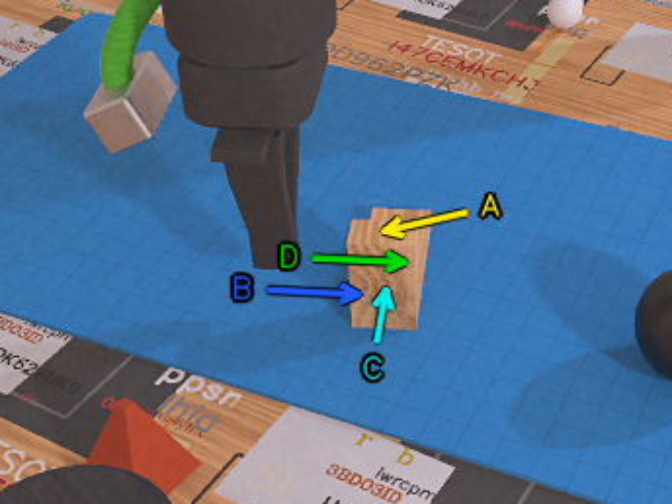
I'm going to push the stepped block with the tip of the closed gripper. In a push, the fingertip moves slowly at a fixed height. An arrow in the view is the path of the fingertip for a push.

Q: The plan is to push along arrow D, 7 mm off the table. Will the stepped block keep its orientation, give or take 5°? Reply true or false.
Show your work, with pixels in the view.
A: The push goes from [315, 258] to [403, 262].
In the view, it goes mostly right.
The center of mass is at [389, 266]. Projected to the push's height, it's at [389, 283].
The push's line passes above the center of mass.
Pushing right, above the center of mass, turns it clockwise.
Answer: false
